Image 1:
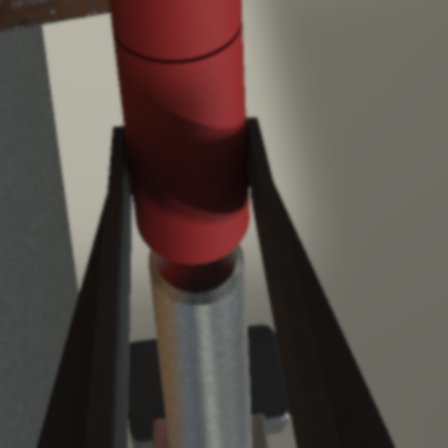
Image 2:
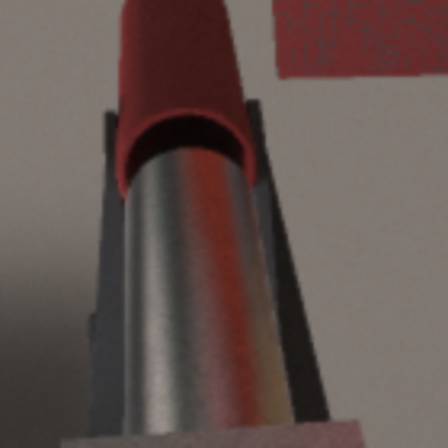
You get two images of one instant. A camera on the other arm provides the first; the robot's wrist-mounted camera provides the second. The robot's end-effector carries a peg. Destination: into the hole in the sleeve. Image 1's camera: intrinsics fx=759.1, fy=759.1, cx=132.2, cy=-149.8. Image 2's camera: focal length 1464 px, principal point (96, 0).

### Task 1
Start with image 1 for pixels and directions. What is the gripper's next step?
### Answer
It's lined up and straight, so push it straight in.
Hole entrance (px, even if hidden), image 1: (192, 214)
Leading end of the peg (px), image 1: (195, 254)
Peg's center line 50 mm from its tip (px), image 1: (207, 407)
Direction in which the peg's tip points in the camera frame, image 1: [-0.09, -0.91, -0.40]
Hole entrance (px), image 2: (187, 171)
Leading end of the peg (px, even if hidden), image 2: (189, 203)
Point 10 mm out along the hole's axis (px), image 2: (189, 199)
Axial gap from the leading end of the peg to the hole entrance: 11.6 mm
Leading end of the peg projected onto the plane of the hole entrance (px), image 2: (186, 170)
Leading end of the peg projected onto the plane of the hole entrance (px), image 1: (192, 213)
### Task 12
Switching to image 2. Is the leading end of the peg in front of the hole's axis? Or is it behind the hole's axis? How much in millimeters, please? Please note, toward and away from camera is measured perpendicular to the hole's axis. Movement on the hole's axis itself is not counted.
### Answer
In front, 0.1 mm
